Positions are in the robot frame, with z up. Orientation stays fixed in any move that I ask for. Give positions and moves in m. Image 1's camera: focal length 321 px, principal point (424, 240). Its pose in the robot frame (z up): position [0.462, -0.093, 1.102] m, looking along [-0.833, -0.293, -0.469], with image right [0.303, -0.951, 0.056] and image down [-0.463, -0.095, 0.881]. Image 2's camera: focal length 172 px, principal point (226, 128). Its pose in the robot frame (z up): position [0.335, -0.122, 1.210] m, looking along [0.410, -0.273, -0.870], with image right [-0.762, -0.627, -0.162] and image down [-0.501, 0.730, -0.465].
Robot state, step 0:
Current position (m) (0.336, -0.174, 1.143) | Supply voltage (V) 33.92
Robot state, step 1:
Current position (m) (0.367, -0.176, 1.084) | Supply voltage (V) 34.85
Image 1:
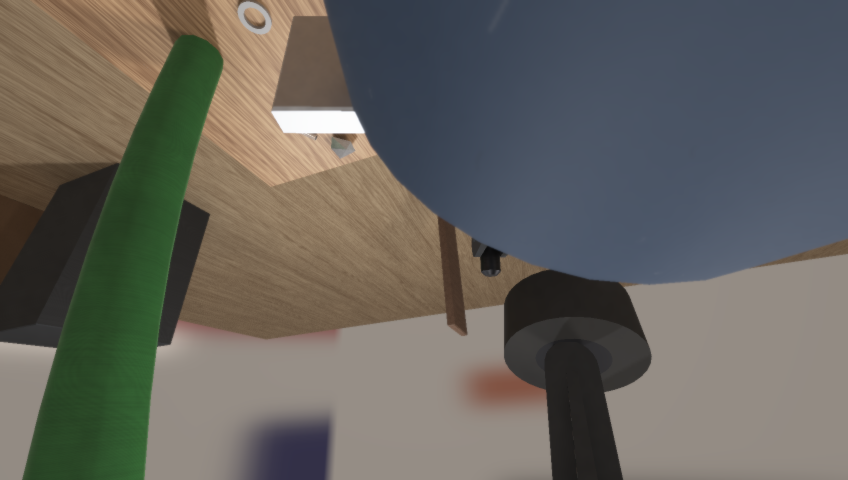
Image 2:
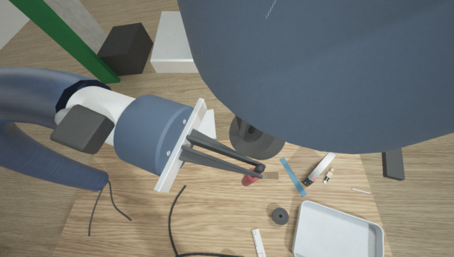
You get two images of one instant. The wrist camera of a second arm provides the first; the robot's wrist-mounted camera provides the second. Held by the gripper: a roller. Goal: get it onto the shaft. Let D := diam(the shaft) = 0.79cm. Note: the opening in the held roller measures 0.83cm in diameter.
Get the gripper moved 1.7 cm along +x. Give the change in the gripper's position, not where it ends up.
(0.017, 0.000, 0.000)
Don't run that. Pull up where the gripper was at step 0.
(0.336, -0.174, 1.143)
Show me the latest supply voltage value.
34.85 V
